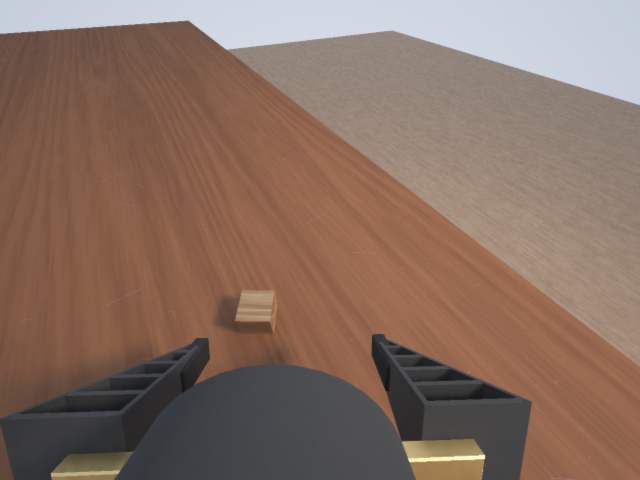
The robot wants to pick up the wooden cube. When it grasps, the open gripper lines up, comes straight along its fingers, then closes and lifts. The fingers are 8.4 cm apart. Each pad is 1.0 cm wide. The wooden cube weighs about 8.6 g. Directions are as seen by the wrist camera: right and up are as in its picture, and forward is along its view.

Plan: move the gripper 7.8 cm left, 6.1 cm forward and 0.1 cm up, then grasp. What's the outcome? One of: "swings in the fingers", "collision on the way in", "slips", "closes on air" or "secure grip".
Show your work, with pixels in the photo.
Open fingertips: [142, 312] and [254, 310]
Their height above the table: 1.2 cm
Way in: a finger hits the wooden cube at [257, 321].
Answer: collision on the way in

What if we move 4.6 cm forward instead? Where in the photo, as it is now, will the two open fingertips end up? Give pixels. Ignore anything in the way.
[238, 320] and [358, 317]

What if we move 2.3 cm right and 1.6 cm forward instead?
[261, 336] and [404, 333]

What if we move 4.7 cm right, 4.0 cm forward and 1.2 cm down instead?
[306, 341] and [428, 338]

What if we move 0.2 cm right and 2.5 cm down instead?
[214, 397] and [375, 392]
